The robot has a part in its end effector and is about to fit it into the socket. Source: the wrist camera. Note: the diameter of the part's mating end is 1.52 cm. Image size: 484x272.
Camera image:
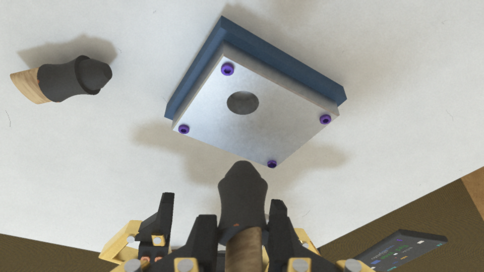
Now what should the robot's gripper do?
It's lined up and straight, so slide it straight in.

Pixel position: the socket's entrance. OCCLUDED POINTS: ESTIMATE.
(242,103)

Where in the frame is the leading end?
(242,166)

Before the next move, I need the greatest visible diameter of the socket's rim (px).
32 px

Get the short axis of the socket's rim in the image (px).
24 px

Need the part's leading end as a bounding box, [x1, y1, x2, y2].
[233, 160, 252, 171]

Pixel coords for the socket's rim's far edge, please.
(242,114)

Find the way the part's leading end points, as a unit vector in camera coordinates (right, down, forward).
[0.00, -0.76, 0.65]

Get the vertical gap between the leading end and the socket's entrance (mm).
39.0 mm

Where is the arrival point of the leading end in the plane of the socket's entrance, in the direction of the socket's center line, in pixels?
(242,103)

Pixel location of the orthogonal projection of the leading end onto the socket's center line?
(242,166)
